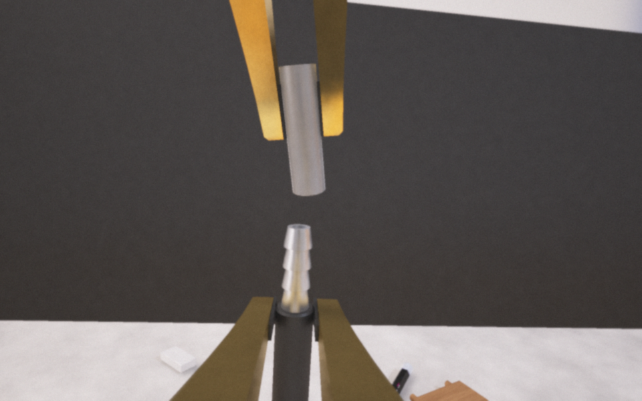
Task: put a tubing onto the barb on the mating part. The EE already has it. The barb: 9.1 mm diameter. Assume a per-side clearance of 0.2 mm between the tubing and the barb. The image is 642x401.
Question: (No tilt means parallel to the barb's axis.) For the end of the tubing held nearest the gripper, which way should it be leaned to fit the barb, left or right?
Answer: right
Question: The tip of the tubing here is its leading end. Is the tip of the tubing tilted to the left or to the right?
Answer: The tip is tilted to the right.
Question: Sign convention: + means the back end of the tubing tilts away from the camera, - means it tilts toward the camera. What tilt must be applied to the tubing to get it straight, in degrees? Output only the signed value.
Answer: +11
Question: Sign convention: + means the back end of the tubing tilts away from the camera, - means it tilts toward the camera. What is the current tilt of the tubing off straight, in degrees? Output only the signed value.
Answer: -11
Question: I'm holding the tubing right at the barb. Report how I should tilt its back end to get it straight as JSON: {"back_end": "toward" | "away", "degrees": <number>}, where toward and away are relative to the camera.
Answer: {"back_end": "away", "degrees": 11}
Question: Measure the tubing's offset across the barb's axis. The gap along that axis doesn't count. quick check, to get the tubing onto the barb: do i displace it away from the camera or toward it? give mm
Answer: toward the camera, 30 mm
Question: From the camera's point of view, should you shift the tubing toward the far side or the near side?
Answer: The near side
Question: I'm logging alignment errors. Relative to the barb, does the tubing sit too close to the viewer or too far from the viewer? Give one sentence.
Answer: It sits too far from the viewer.
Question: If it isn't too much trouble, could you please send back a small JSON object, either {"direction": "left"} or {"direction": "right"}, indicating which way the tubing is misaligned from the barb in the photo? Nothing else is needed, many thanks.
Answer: {"direction": "right"}
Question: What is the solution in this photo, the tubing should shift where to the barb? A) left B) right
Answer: A
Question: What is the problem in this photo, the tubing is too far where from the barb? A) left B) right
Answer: B
